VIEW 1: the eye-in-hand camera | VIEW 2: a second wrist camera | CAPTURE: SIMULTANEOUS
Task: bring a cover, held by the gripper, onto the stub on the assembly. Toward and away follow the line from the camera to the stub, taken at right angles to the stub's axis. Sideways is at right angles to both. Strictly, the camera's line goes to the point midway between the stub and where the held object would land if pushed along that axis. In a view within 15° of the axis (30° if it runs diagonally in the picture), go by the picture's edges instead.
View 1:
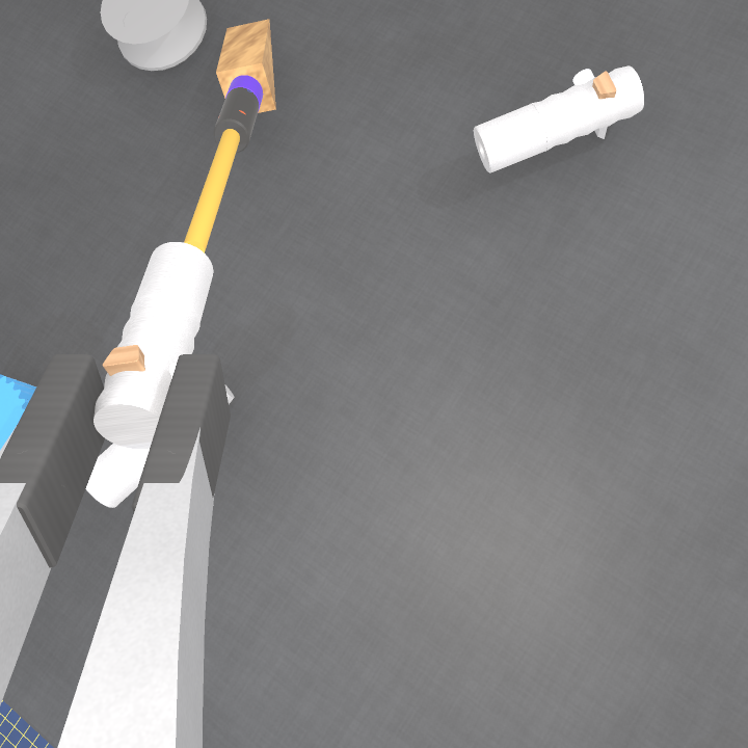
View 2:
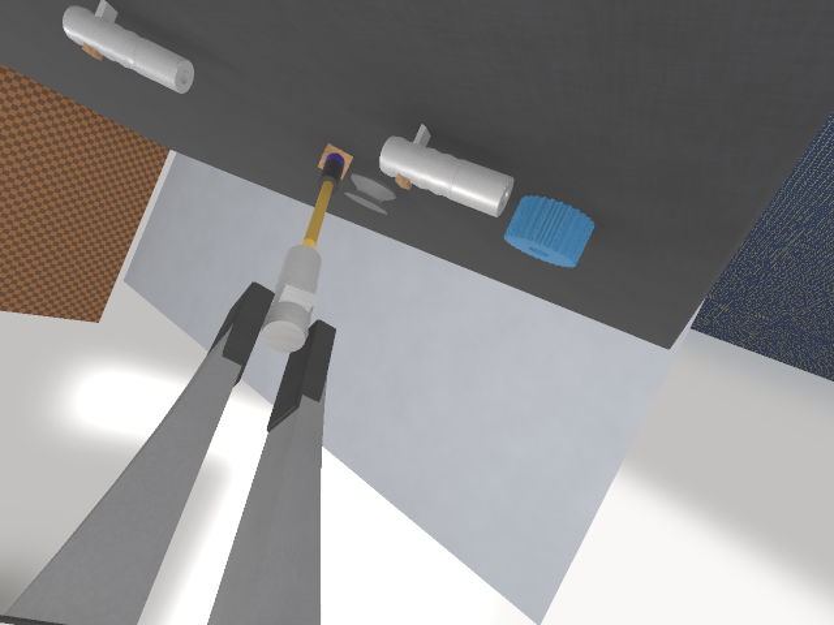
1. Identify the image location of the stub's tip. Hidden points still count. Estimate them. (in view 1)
(193, 250)

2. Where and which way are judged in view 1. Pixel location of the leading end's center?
(182, 266)

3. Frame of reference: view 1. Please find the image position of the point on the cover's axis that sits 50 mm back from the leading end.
(134, 416)

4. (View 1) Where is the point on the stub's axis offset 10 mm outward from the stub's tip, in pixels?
(186, 271)

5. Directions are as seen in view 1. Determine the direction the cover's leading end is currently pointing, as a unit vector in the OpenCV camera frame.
[0.02, -0.74, 0.68]

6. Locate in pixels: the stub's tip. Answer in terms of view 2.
(309, 244)

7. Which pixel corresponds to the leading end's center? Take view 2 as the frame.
(303, 259)

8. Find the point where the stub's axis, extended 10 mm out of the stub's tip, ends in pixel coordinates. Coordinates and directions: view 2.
(305, 255)

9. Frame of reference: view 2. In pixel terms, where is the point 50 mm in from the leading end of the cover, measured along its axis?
(284, 331)

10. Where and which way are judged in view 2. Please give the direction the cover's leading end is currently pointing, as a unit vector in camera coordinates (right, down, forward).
[-0.08, -0.62, 0.78]

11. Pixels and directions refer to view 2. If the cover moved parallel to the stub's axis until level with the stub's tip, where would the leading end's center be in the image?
(307, 247)

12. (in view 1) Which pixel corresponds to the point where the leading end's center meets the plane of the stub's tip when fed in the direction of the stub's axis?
(190, 243)

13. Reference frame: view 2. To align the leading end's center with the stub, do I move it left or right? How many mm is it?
0 mm

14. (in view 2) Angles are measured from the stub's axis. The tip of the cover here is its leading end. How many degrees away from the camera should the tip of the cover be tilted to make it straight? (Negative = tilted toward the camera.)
-3°

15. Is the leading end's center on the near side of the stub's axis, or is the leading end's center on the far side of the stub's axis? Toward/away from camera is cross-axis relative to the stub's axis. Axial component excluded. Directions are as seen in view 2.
Far side

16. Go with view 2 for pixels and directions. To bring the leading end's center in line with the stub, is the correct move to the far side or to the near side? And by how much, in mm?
Near side, 2 mm

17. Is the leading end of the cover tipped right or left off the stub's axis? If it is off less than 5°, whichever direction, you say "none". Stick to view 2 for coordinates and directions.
none

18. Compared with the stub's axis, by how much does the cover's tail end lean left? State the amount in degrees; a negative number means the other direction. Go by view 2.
-2
